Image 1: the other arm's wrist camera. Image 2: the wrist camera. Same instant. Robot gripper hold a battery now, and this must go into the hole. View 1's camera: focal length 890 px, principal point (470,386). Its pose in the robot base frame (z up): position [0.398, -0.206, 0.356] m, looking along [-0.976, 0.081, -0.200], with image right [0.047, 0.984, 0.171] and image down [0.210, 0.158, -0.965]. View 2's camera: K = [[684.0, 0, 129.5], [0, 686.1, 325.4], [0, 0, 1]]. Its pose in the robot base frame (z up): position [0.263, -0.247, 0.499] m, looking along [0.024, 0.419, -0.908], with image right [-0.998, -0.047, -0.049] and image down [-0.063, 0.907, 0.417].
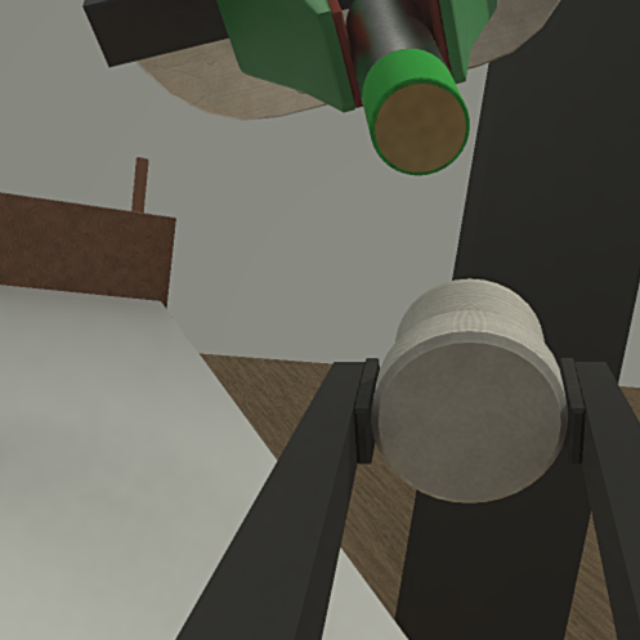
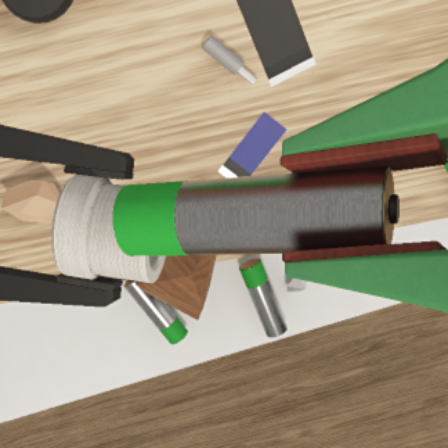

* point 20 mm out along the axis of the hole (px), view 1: (469,301)
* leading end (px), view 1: (420,129)
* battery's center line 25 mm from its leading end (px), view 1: (400,71)
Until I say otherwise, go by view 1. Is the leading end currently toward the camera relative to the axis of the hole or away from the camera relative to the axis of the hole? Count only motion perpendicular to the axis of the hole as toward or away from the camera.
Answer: toward
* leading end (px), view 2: (128,220)
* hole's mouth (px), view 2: (158,237)
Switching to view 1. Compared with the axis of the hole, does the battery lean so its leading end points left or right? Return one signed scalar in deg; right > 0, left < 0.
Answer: +11.1
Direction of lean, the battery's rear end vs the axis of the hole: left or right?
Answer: left
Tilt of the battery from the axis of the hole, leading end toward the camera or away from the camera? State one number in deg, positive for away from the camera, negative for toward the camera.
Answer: +9.6
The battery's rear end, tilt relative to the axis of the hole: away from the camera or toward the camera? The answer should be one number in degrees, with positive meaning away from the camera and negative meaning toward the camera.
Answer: -9.6
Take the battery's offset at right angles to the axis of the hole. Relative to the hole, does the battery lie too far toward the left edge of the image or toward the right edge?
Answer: It lies too far toward the left edge.
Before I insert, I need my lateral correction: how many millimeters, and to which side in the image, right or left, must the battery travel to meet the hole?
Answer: 9.6 mm, right
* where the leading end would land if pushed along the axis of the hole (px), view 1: (420,131)
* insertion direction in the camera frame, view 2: [-0.95, -0.17, 0.26]
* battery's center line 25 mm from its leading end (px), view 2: (247,215)
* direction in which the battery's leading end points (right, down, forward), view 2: [-0.88, -0.03, 0.47]
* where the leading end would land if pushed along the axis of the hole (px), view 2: (120,219)
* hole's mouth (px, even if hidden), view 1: (469,349)
